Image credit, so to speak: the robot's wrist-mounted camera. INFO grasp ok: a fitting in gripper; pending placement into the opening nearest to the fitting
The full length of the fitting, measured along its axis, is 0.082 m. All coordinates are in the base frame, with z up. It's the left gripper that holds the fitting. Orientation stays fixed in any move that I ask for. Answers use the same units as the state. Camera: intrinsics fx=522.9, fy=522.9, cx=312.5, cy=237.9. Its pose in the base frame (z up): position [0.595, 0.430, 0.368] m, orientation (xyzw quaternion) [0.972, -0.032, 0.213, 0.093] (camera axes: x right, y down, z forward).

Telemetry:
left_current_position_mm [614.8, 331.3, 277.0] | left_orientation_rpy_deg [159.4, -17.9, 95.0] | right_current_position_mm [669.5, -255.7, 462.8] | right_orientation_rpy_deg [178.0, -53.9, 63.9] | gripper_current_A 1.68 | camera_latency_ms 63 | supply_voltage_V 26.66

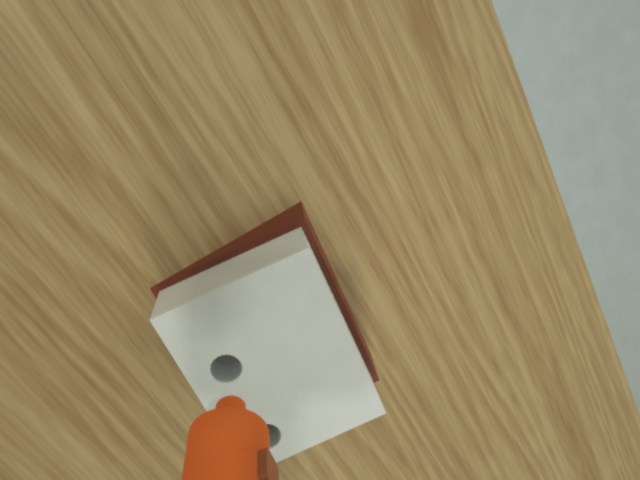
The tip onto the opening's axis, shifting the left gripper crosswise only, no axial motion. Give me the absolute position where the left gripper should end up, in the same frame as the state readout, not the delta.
[613.1, 334.2, 276.9]
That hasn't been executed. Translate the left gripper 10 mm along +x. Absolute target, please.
[624.8, 331.3, 277.0]
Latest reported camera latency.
63 ms
